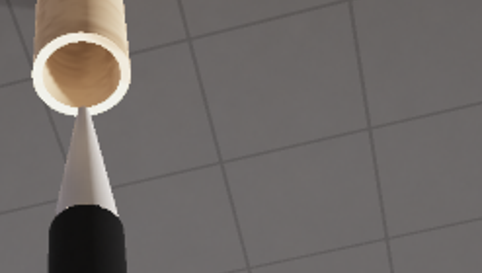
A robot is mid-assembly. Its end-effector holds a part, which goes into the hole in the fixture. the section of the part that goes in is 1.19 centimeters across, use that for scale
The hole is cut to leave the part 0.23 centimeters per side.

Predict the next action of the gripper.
Shift the part 5 mm towards the camera. Then slide it straight in.
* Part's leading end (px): (83, 110)
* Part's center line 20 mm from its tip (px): (84, 170)
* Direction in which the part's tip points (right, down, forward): [-0.01, -0.52, 0.86]
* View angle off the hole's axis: 32°
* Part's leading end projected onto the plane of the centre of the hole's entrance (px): (82, 93)
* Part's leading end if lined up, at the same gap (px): (82, 92)
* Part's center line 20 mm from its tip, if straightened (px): (84, 170)
